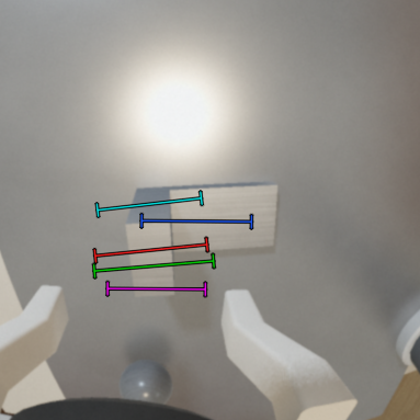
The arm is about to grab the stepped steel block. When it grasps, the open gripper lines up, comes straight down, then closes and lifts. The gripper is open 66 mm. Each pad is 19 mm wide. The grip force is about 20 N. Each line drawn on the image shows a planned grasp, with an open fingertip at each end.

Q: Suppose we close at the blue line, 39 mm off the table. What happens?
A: A finger hits the stepped steel block on the way in.
